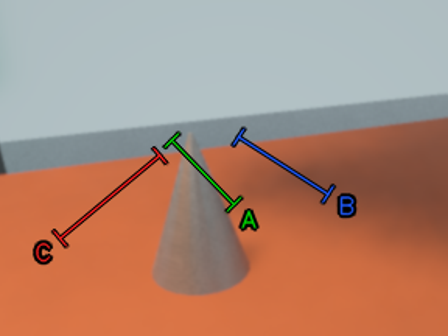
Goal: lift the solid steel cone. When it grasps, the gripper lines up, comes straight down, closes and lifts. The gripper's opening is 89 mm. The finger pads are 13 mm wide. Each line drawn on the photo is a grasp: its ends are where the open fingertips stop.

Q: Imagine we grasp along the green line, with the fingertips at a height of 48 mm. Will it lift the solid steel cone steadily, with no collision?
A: Yes
